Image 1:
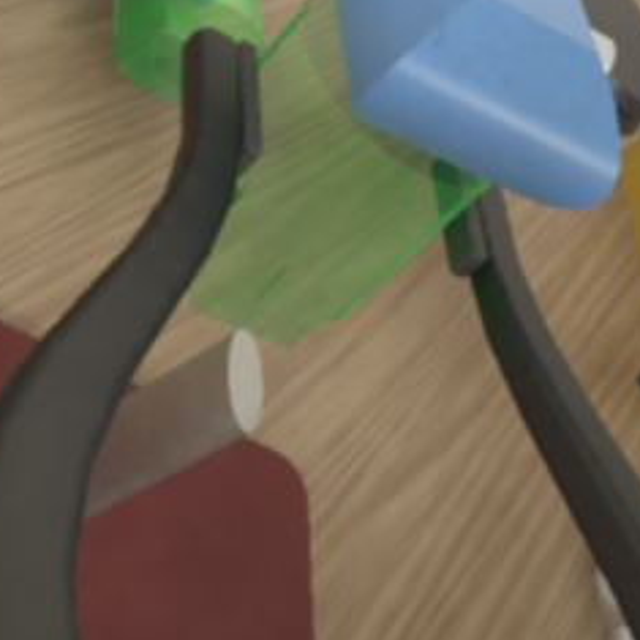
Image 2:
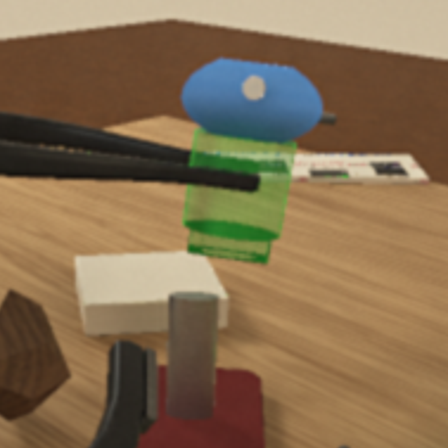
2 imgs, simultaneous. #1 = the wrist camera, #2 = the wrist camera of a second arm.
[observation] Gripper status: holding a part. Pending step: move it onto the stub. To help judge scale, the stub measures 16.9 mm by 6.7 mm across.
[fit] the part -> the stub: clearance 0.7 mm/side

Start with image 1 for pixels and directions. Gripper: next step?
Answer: Swing the part's back end 10 degrees down in the image and 3 degrees away from the camera, pivoting on its leading end. Shift the part 1.5 cm down in the image and 0.1 cm away from the camera. Then slide it straight on.
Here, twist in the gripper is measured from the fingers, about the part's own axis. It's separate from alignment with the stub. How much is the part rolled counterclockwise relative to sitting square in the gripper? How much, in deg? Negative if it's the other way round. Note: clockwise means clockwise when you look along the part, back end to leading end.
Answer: 1
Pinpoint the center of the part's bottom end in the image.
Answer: (237, 255)
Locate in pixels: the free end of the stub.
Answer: (245, 378)
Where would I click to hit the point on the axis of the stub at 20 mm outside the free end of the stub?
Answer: (346, 321)
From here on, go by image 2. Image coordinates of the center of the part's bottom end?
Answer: (227, 254)
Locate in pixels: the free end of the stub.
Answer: (194, 295)
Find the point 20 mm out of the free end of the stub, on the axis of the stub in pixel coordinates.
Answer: (196, 237)
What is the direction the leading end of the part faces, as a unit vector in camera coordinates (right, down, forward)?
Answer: [-0.12, 0.91, 0.39]
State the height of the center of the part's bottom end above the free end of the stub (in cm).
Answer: 1.1
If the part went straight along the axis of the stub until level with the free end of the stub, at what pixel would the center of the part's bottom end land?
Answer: (225, 283)
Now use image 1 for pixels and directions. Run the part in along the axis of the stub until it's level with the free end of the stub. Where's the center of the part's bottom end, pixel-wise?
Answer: (187, 287)
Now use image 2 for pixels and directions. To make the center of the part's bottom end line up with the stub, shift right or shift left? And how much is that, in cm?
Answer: 1.0 cm left
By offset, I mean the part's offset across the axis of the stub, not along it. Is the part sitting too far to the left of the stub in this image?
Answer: No
